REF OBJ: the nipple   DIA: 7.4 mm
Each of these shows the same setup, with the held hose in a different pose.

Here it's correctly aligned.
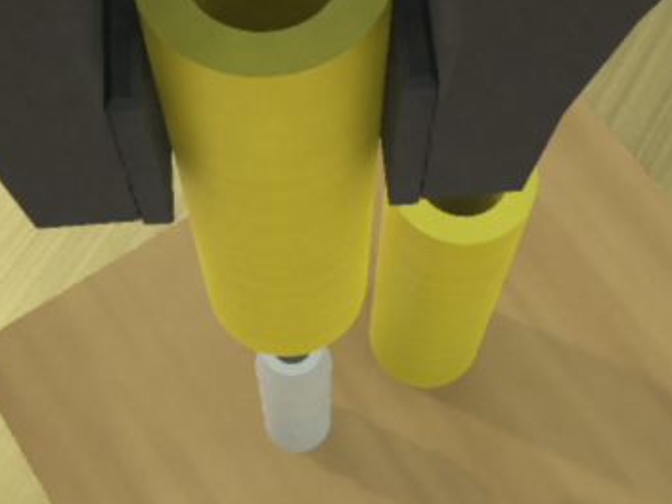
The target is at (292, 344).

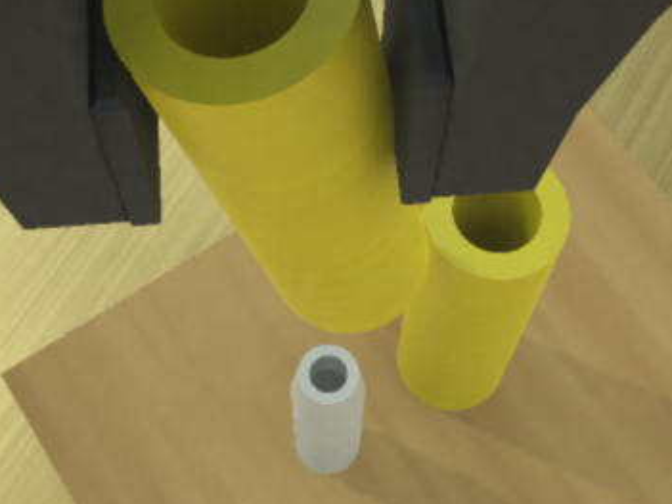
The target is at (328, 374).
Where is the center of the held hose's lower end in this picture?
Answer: (350, 257)
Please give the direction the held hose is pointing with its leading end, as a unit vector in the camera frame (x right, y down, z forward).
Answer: [0.14, 0.36, 0.92]

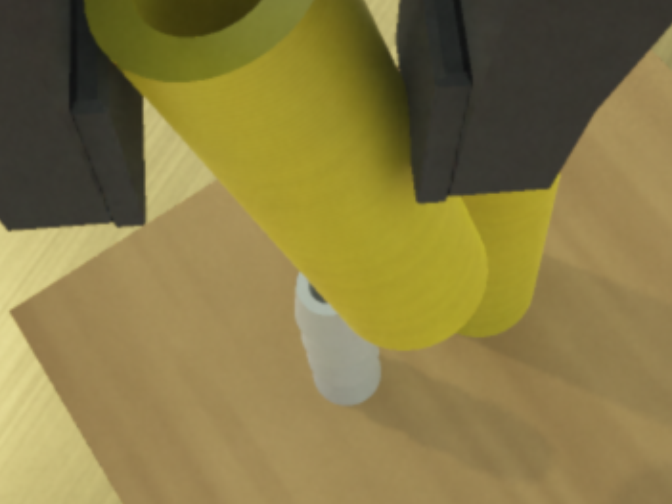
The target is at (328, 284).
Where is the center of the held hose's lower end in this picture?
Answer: (409, 274)
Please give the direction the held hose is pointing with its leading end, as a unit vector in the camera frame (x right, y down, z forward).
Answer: [0.28, 0.41, 0.87]

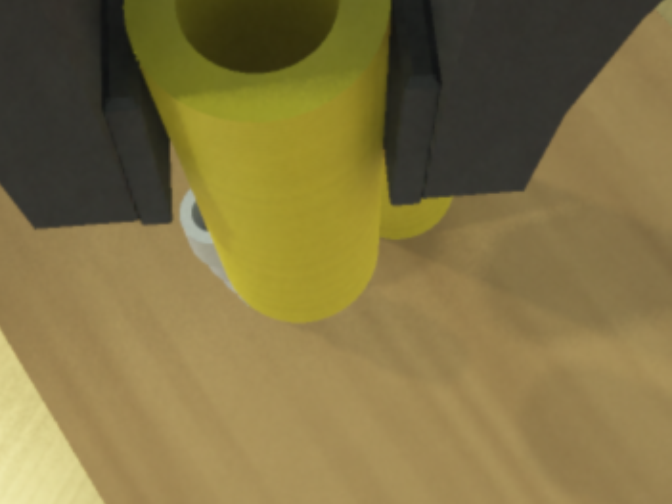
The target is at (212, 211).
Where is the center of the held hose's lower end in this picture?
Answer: (300, 246)
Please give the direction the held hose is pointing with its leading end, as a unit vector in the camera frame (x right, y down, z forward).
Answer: [0.02, 0.32, 0.95]

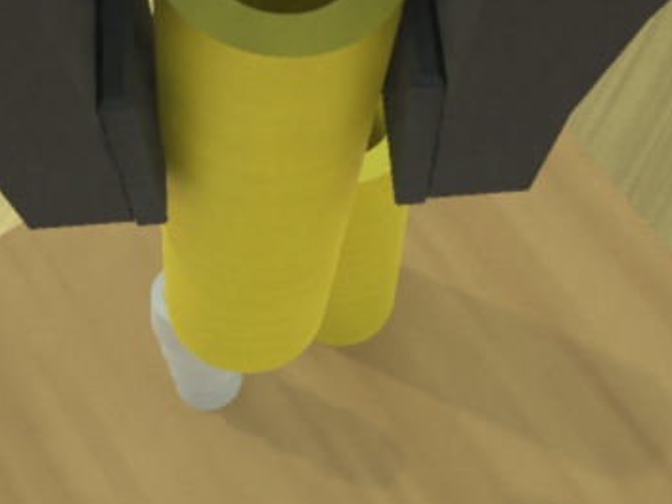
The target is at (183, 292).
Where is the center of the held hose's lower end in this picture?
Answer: (245, 298)
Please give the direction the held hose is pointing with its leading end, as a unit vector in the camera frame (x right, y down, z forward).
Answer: [-0.10, 0.47, 0.88]

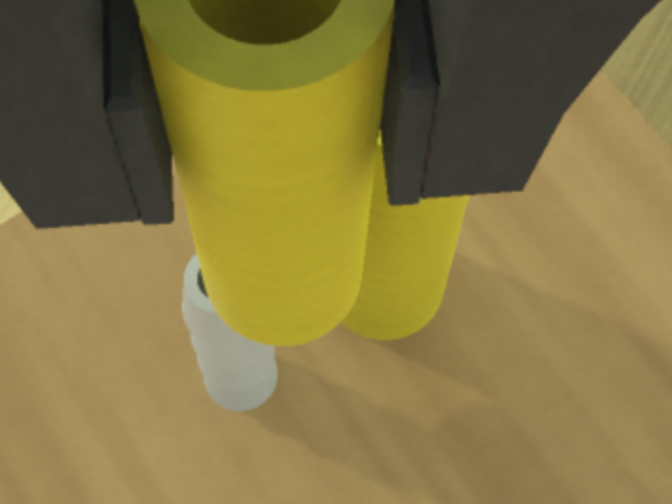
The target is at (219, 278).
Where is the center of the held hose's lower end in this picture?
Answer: (283, 270)
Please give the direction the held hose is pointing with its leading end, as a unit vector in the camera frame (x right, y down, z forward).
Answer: [-0.02, 0.39, 0.92]

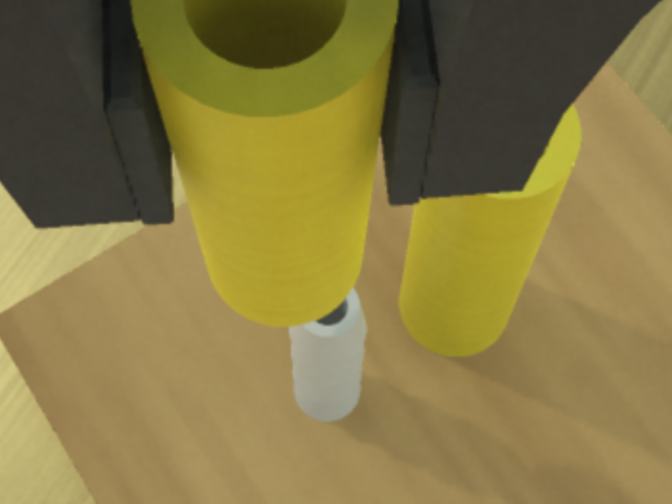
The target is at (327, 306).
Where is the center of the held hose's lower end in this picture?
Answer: (284, 250)
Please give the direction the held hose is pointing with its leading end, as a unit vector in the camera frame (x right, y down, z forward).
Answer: [-0.02, 0.34, 0.94]

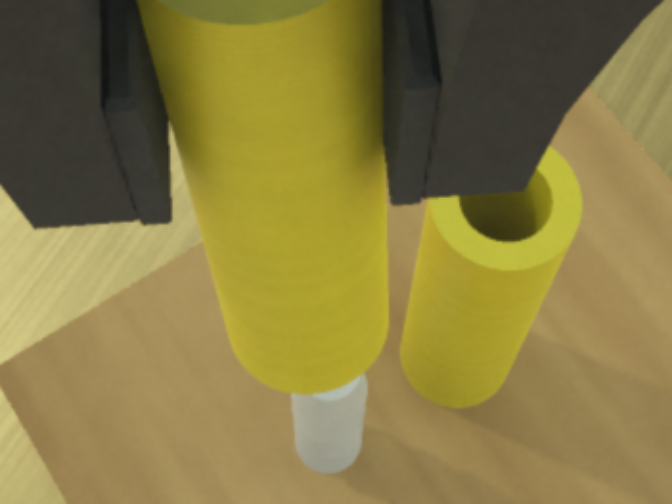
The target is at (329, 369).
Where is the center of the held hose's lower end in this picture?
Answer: (308, 320)
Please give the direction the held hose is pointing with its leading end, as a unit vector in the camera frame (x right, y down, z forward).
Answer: [0.04, 0.54, 0.84]
